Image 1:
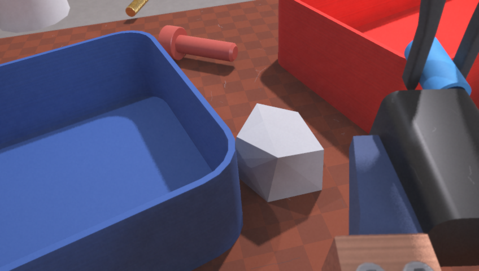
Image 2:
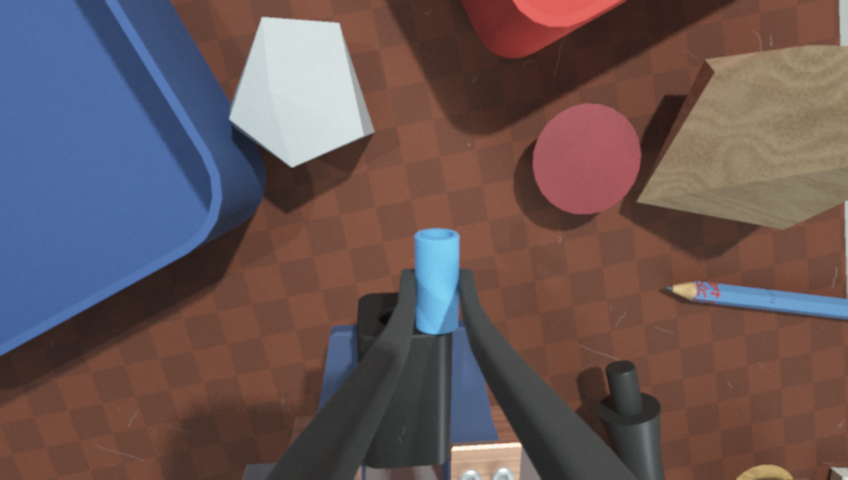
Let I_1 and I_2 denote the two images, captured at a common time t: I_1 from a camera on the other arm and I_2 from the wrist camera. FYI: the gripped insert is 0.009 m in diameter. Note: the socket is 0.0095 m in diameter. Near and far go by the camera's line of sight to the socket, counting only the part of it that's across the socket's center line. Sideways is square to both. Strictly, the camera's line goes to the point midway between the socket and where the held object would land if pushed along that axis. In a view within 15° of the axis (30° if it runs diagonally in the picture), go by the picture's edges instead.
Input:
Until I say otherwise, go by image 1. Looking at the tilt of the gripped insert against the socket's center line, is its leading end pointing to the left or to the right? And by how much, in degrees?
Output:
Right, 0.9°

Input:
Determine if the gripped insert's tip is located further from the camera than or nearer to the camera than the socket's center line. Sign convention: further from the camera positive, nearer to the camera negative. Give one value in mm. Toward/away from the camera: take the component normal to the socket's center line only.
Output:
0.0

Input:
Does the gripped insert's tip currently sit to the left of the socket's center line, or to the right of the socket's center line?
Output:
Right

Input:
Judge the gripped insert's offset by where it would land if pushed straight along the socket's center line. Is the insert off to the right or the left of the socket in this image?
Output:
The right
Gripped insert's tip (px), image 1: [450, 96]
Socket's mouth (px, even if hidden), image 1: [413, 115]
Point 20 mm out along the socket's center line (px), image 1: [389, 65]
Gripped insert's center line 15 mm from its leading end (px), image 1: [427, 59]
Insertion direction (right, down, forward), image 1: [0.02, 0.76, -0.65]
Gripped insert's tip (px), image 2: [436, 324]
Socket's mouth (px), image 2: [401, 316]
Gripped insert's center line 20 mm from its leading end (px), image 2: [436, 234]
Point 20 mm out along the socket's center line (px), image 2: [399, 230]
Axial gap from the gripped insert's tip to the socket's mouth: 0.6 mm
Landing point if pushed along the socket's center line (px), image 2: [436, 326]
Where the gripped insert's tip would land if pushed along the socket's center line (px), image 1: [451, 98]
